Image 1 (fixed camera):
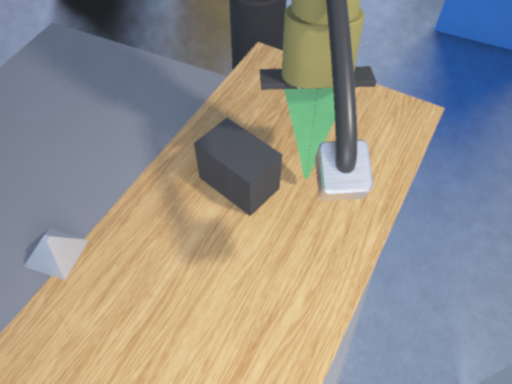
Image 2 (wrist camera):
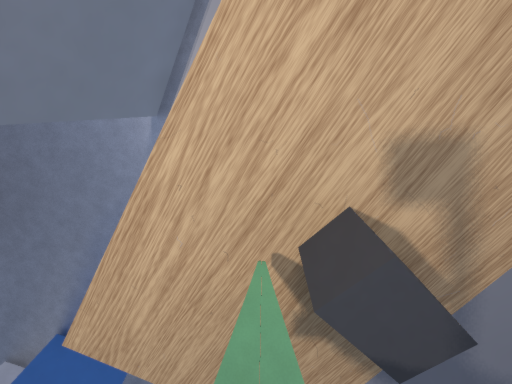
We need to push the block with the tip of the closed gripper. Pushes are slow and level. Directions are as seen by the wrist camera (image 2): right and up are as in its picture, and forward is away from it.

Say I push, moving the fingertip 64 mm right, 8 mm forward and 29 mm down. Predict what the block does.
It slides, and turns counterclockwise by about 10° (seen from above).

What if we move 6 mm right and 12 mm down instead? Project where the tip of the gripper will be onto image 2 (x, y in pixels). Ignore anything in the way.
(269, 283)

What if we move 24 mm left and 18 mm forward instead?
(230, 258)

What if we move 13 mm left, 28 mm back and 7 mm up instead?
(240, 269)

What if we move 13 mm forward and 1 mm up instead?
(261, 258)
